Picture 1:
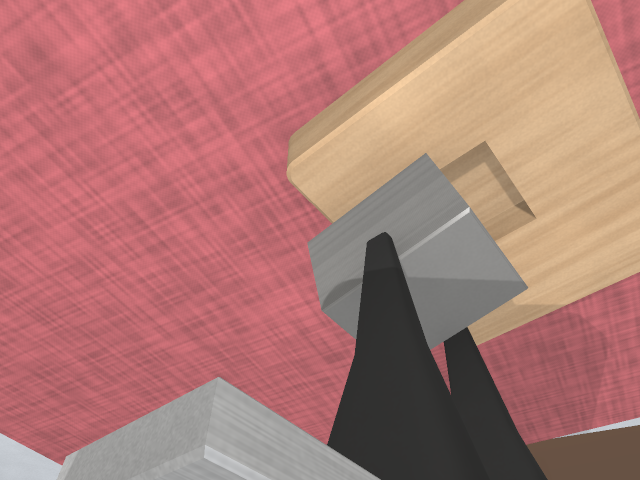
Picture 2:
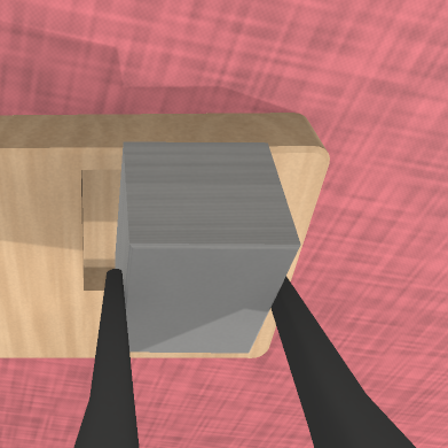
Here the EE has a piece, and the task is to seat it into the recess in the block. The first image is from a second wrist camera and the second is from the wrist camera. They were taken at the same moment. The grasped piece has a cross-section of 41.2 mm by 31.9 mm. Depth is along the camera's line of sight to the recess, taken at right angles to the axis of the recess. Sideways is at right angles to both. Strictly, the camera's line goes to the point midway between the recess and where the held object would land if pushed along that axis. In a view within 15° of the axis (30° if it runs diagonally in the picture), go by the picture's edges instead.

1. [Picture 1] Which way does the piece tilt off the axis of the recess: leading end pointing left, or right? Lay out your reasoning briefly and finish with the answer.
Leading end at (394, 233)
30 mm back along its center line: (428, 299)
If it were straight, that would be at (411, 309)
The difference has a component of 18.5 px right
At about 4.15 px/mm, that's 18.5 / 4.15 = 4.5 mm
Its back end leans asin(4.5 / 30) = 9° that way, so its leading end points left
Answer: left

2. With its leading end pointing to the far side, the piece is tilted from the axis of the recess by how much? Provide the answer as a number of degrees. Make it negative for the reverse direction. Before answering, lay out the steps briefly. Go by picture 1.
If it were straight, the piece would be seen about 40° from end-on
It's seen about 37° from end-on
Its back end leans 40 - 37 = 3° to the near side, so its leading end points to the far side
Answer: 3

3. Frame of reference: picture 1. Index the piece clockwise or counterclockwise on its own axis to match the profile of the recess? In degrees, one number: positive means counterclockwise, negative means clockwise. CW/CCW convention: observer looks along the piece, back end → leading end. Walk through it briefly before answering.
Across its leading end, its midline runs from (341, 271) to (451, 192)
Matched to the recess, that would run from (342, 271) to (451, 191)
So it's rolled about 1° clockwise
Answer: 1

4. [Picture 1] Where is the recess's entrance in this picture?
(445, 221)

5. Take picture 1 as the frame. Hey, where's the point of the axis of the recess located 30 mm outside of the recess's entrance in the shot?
(472, 294)

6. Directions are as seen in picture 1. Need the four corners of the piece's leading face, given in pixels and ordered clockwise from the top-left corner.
(310, 241), (424, 154), (476, 225), (370, 298)

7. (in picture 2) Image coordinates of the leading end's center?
(182, 204)

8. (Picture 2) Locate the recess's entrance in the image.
(144, 235)

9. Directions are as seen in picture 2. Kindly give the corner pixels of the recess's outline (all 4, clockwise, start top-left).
(81, 169), (217, 168), (196, 290), (83, 290)

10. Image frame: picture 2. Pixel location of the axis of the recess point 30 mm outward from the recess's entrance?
(153, 321)

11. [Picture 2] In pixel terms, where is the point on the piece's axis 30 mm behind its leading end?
(197, 306)

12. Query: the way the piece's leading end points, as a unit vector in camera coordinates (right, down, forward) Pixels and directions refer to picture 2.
[0.01, -0.76, 0.65]

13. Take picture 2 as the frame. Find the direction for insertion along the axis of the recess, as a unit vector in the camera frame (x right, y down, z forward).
[0.01, -0.64, 0.76]

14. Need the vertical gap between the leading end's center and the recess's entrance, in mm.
3.3 mm

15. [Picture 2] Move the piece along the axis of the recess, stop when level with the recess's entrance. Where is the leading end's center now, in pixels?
(180, 196)

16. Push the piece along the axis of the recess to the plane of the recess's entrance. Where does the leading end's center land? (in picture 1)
(393, 226)
